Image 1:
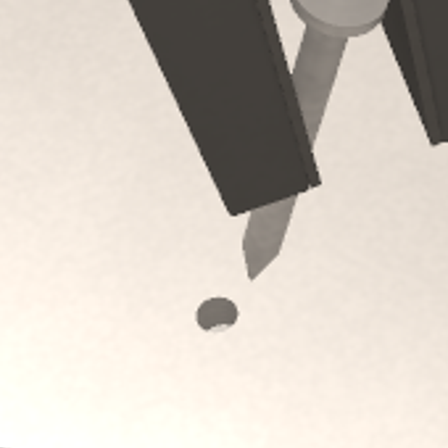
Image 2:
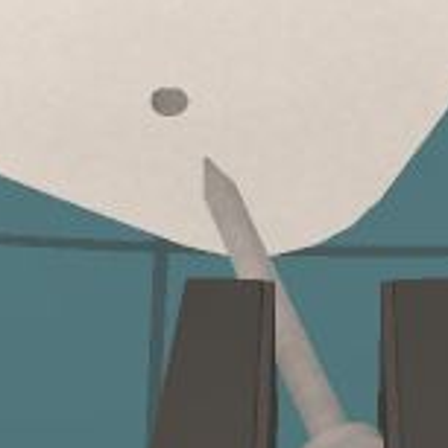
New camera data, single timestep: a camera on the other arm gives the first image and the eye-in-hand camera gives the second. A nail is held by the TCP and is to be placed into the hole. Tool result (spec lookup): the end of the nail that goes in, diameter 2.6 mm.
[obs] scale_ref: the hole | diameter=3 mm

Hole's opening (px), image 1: [216, 314]
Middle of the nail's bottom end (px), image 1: [251, 277]
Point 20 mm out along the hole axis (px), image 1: [181, 145]
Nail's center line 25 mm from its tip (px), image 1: [321, 51]
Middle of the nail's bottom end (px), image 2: [205, 159]
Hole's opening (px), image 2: [169, 101]
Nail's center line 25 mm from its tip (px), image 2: [313, 396]
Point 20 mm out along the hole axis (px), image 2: [171, 269]
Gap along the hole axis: 5.6 mm
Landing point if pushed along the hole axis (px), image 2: [203, 115]
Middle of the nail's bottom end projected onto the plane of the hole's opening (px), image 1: [259, 321]
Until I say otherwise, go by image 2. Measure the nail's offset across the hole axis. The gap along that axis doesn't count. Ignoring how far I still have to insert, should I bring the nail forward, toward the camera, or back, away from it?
I should bring it forward.
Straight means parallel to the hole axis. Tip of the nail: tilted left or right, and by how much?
Left by 15°
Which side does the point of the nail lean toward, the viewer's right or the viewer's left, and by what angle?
The viewer's left, 15°
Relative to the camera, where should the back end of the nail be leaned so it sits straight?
Toward the camera
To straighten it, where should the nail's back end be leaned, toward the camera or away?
It should be leaned toward the camera.
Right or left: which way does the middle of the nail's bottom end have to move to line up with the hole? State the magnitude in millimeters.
Left, 2.7 mm
